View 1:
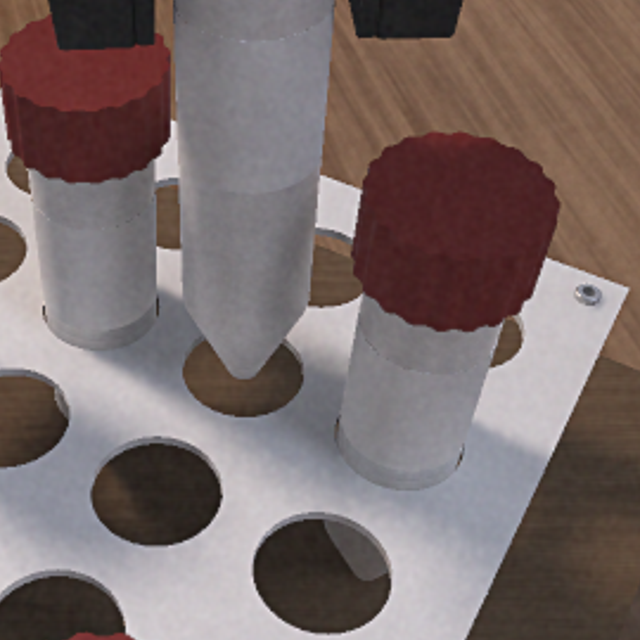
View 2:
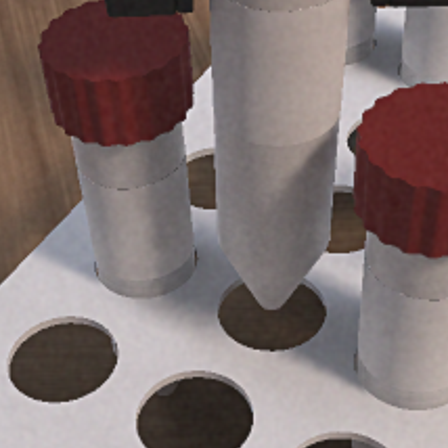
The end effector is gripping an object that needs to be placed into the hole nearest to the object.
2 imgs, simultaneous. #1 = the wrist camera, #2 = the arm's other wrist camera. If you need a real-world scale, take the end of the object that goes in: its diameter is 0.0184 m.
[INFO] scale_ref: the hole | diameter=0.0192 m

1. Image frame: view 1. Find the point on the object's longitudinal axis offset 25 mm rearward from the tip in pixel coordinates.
[246, 249]
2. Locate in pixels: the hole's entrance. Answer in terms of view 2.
[271, 309]
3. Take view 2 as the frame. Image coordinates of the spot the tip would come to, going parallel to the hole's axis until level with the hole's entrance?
[271, 305]
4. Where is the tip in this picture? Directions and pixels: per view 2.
[271, 300]
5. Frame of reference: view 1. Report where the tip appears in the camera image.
[243, 368]
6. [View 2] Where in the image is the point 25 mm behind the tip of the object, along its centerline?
[274, 195]
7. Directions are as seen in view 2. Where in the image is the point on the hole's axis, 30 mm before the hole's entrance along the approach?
[269, 179]
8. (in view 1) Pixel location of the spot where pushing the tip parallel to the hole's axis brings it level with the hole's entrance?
[243, 373]
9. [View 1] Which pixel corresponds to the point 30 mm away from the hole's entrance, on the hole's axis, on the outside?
[253, 228]
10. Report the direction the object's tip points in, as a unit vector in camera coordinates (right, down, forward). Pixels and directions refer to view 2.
[0.03, 0.66, 0.75]
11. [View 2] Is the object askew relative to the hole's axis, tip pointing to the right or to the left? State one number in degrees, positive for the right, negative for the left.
-2
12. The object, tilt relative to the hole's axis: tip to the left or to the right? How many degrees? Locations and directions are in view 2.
2° left
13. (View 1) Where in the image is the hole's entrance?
[243, 369]
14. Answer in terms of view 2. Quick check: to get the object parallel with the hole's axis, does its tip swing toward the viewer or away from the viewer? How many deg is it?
1° toward
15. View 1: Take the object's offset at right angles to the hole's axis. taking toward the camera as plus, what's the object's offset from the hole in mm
+1 mm
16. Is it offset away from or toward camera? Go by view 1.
Toward
